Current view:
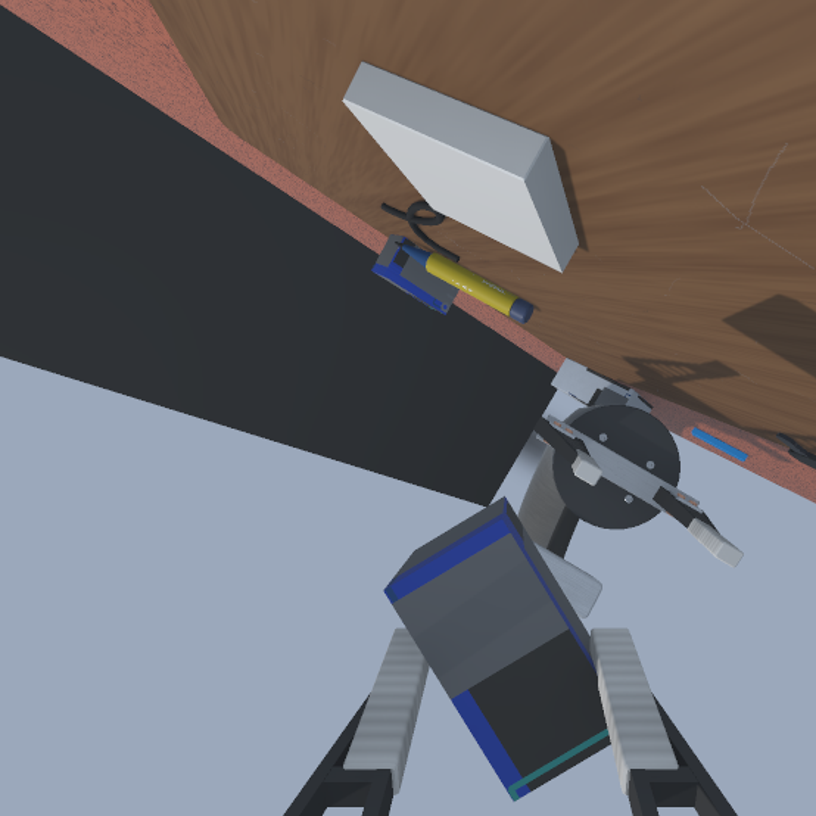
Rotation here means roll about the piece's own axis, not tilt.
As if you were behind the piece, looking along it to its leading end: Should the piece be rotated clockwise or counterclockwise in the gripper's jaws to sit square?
clockwise
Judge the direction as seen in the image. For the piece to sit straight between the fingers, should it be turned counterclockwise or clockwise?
clockwise
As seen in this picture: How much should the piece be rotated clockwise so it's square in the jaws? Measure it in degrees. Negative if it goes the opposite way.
31
